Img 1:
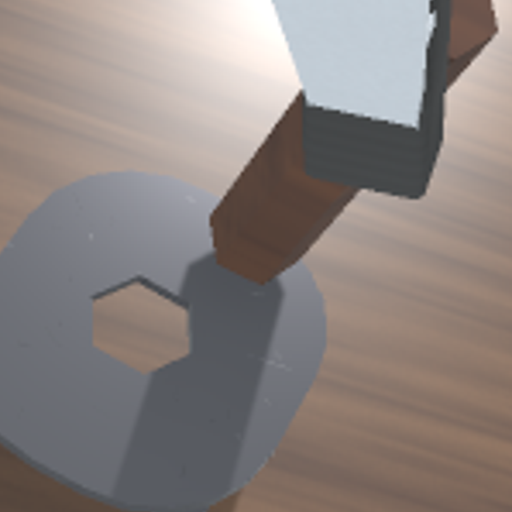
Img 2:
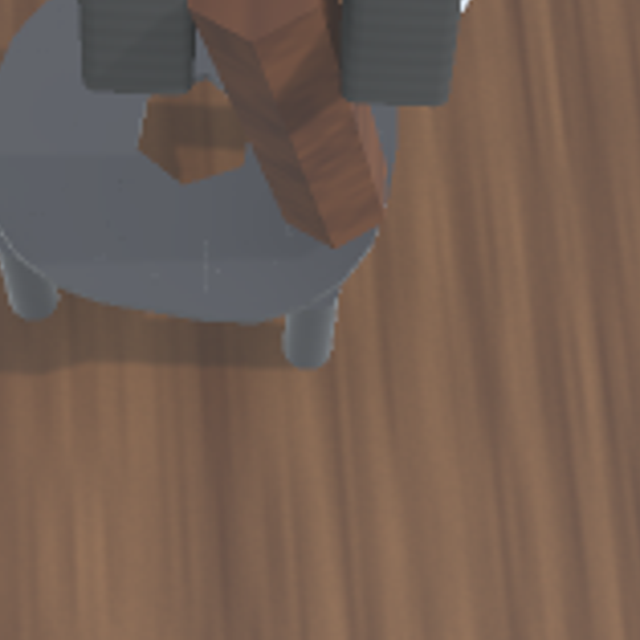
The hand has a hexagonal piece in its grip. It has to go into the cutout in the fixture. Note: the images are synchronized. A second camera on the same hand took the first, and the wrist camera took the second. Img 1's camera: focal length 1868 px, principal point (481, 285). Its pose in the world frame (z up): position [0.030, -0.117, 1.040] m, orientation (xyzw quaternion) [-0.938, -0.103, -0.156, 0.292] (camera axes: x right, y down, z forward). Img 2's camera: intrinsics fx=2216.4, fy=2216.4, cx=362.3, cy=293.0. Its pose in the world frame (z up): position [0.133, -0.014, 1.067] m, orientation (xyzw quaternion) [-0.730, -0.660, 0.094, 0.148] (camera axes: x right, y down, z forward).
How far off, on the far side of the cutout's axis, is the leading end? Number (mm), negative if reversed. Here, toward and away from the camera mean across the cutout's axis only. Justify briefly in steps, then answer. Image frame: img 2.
Img 2: leading end at (336, 193), cutout at (195, 128)
Img 1: leading end at (254, 239), cutout at (142, 324)
Let g be the gap along the axis, d the offset away from img 2's camera, and s the offset to the right in img 2
s ≈ 13.8 mm
In img 2 it looks -6.5 mm out along the axis: 0.41 g + 0.91 d - 0.07 s = -6.5
In img 1 it looks 13.2 mm out along the axis: 0.54 g + 0.01 d + 0.84 s = 13.2
Solving: g = 3.1 mm, d = -7.5 mm
So: -7.5
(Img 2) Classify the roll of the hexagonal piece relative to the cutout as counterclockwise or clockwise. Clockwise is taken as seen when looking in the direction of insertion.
counterclockwise
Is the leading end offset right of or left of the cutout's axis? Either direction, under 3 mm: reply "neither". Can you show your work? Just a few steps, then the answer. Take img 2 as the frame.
Leading end at (336, 193), cutout at (195, 128)
Gap along the axis ≈ 3.1 mm
Pushed straight in, it lands at (334, 206)
Its miss has a component of 142.5 px right
Scale that way ≈ 10.35 px/mm
Offset = 142.5 / 10.35 = 13.8 mm
So: right
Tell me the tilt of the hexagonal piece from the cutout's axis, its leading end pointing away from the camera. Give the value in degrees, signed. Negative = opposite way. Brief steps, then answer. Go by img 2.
If it were straight, the hexagonal piece would be seen about 23° from end-on
It's seen about 18° from end-on
Its top leans 23 - 18 = 5° closer to the camera, so its leading end points farther from the camera
So: 5
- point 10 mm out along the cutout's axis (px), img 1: (163, 275)
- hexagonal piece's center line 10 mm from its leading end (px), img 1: (282, 203)
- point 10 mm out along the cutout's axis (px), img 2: (193, 84)
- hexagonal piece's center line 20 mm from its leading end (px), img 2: (311, 125)
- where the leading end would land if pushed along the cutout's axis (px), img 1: (247, 254)
